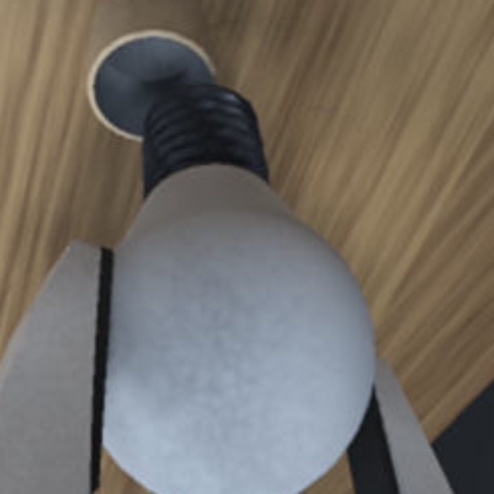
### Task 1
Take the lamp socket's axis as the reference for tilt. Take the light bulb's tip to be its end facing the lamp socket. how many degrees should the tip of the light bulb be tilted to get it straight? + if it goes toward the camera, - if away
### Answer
-6°

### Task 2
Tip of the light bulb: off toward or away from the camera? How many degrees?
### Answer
Toward, 6°

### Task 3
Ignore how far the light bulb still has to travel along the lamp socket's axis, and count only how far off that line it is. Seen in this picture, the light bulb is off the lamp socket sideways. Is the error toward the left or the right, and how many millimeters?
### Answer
Toward the right, 9 mm

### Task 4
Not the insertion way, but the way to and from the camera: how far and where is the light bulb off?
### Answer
5 mm too far from the camera
